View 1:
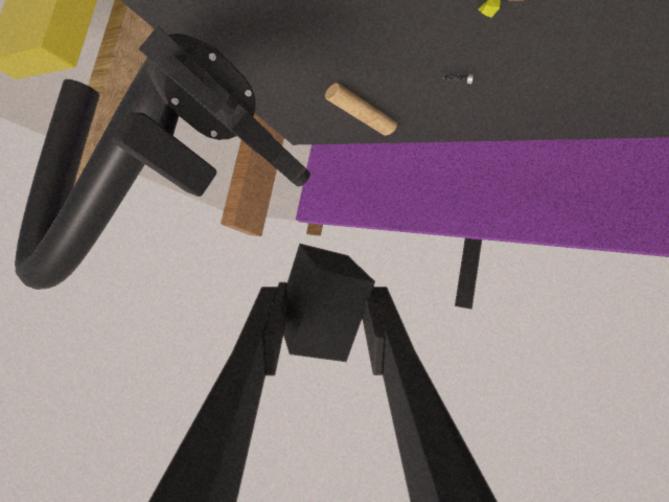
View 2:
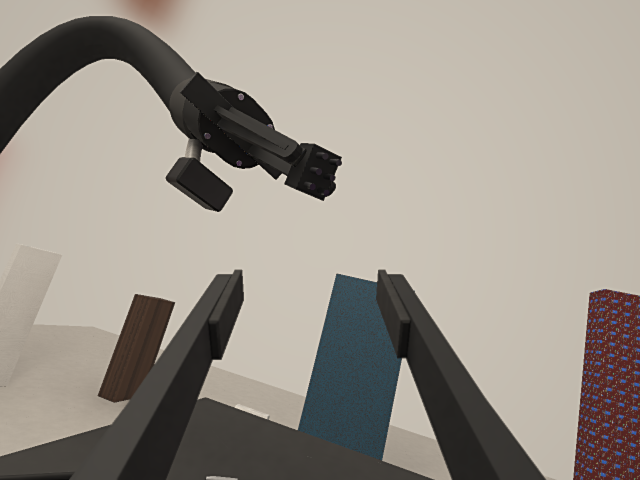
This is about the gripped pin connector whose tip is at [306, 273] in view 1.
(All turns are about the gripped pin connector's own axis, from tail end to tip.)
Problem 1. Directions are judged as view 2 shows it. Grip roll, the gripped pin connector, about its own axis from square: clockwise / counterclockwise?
counterclockwise
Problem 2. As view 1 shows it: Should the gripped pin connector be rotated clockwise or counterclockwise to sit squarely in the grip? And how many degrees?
counterclockwise, 18.1°
